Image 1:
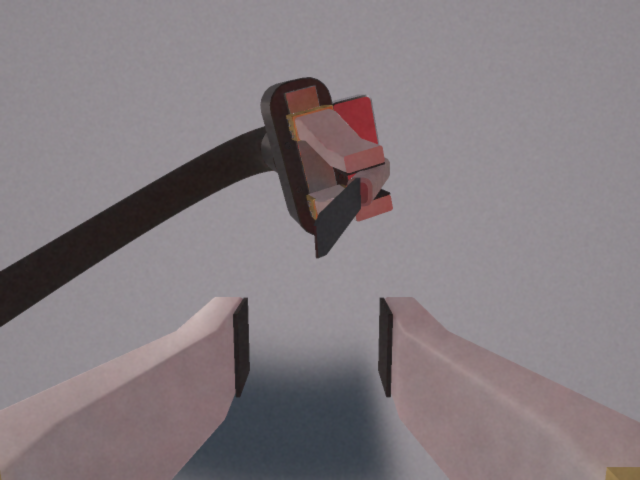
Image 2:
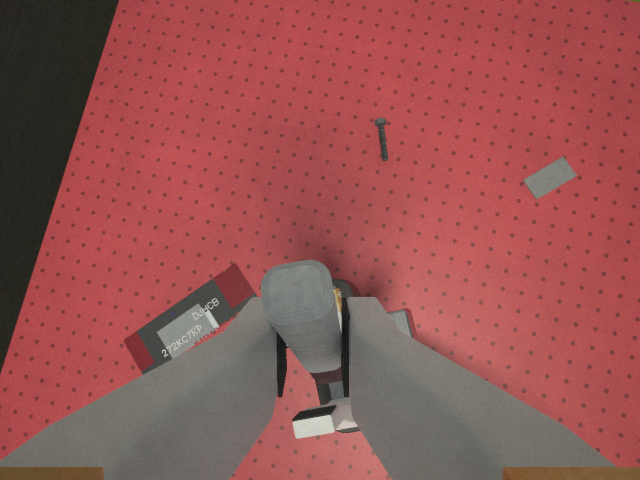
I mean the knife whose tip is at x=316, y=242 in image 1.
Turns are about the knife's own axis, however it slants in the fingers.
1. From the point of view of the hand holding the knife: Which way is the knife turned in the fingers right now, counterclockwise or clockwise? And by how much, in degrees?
Counterclockwise, 8 degrees

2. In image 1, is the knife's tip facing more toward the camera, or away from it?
Toward
